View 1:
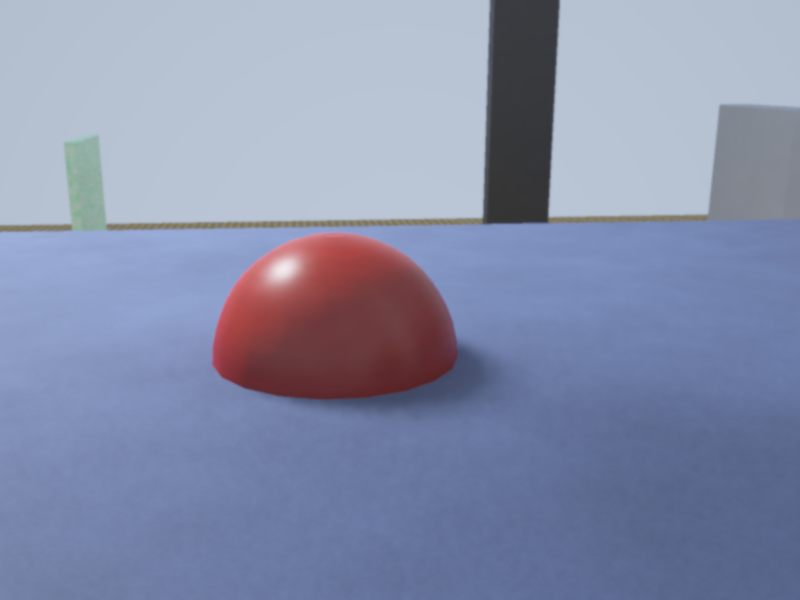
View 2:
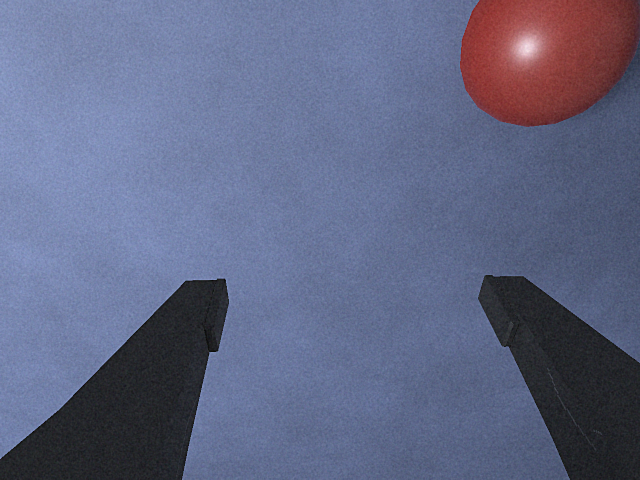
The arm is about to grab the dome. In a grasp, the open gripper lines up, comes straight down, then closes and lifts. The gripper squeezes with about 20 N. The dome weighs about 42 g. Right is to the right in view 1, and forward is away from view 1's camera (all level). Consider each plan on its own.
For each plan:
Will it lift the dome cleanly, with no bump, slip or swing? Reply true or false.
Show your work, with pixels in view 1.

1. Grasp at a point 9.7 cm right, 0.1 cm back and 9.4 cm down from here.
Open fingertips: (300, 265) and (457, 293)
Their height above the table: 1.6 cm
Way in: clear.
The fingers overlap it by 1.0 cm from their tips.
They meet a corner or a slope.
That's too steep for friction to hold.
Answer: false

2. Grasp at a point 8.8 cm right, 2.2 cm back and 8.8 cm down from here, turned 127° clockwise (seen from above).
Open fingertips: (226, 281) and (437, 268)
Their height above the table: 2.2 cm
Way in: clear.
The fingers overlap it by 1.0 cm from their tips.
They meet a corner or a slope.
That's too steep for friction to hold.
Answer: false
